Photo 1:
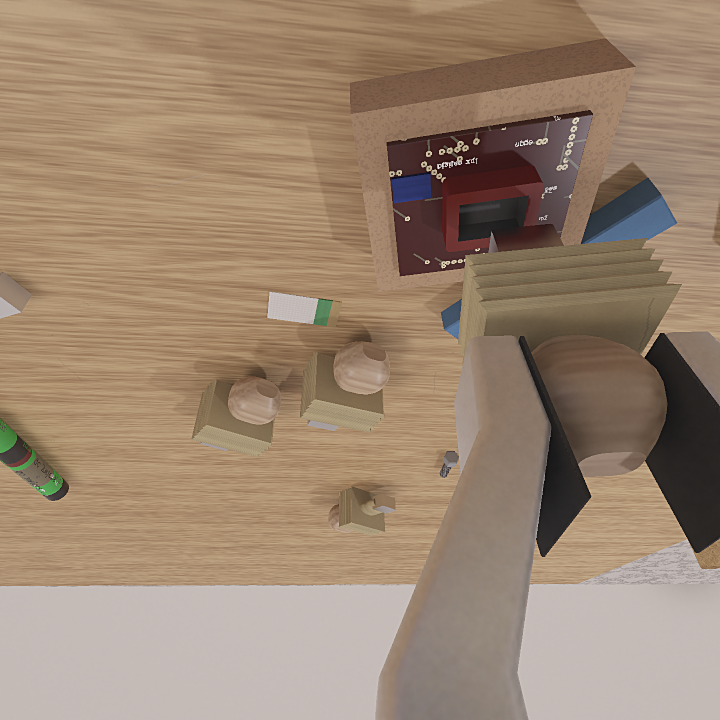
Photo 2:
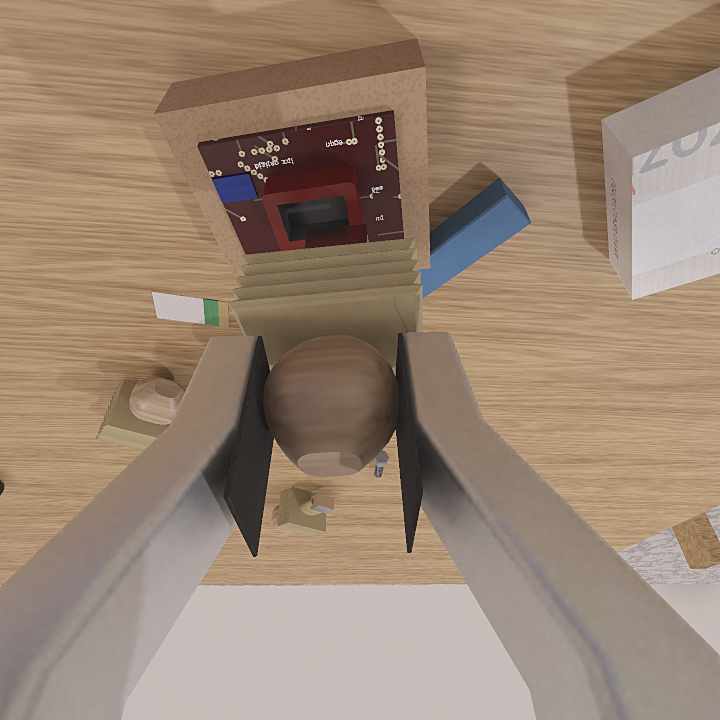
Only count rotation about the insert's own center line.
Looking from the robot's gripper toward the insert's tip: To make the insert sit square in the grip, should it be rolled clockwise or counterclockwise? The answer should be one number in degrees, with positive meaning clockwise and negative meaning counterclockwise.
6

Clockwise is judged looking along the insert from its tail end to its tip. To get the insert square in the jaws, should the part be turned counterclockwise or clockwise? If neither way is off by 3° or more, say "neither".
clockwise

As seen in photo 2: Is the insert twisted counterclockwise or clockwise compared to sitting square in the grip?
counterclockwise
